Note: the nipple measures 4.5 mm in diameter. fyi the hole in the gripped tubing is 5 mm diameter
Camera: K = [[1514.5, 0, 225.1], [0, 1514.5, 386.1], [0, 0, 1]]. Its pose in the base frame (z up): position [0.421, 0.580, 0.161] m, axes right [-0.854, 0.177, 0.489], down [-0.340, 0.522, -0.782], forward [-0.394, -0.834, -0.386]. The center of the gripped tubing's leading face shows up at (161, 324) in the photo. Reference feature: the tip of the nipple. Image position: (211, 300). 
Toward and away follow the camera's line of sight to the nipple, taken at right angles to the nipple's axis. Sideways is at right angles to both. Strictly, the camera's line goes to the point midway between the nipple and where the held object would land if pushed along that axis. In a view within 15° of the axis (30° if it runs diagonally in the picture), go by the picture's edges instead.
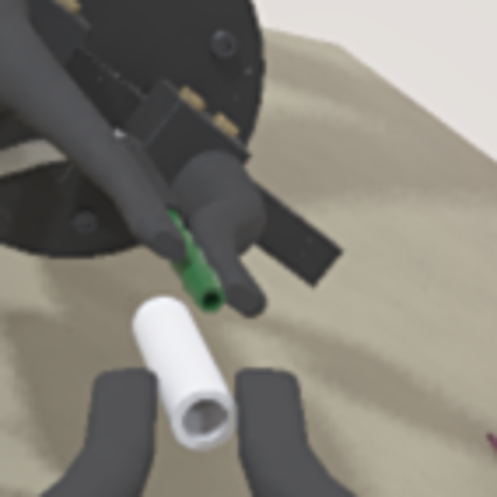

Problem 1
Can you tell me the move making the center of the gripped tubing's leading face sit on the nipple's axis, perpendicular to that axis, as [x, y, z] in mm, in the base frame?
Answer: [-4.6, -0.6, 4.8]
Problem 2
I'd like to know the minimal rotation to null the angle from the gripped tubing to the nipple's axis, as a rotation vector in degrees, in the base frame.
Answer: [1, 0, 1]
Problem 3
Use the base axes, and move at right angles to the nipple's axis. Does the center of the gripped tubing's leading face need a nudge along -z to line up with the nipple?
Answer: No
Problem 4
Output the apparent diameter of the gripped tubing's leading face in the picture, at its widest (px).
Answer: 59 px
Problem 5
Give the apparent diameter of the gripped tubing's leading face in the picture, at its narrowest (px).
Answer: 53 px
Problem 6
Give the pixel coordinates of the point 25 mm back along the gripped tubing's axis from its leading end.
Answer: (204, 417)
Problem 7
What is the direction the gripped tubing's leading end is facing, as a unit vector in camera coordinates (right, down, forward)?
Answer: [-0.21, -0.43, 0.88]
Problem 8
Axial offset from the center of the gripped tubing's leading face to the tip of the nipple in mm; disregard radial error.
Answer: 1.2 mm
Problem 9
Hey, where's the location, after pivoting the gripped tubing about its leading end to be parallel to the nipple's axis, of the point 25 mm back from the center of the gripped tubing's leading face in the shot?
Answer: (209, 414)
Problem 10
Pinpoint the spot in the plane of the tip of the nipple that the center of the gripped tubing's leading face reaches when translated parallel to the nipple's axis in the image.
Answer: (159, 320)
